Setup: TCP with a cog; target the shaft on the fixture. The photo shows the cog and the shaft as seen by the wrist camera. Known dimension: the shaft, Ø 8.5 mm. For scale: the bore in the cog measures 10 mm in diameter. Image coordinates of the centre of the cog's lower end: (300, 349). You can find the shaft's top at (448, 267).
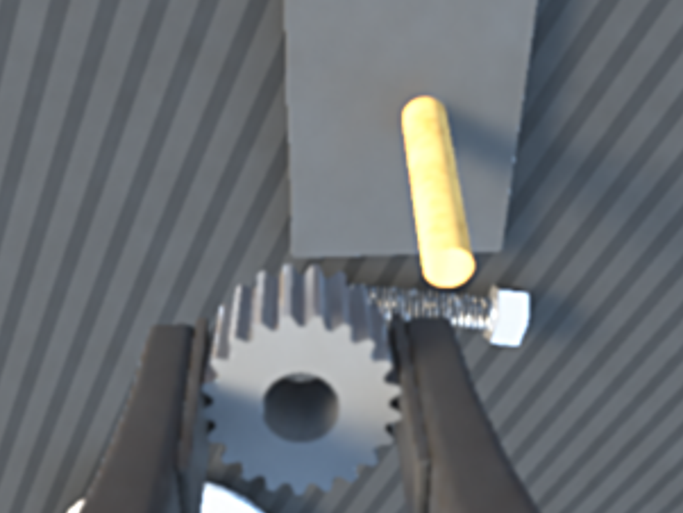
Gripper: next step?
Swing the cog's back end 20 deg to the far side, pivoting on its leading end. Move the cog 24.1 mm right and 22.7 mm to the far side. Then guide it straight on.
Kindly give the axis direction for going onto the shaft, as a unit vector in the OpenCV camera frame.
[0.01, -0.74, 0.67]
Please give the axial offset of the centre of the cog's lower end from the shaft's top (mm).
39.9 mm
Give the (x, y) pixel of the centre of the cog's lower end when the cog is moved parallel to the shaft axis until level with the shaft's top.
(296, 178)
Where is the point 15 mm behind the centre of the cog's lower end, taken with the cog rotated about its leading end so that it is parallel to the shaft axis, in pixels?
(302, 428)
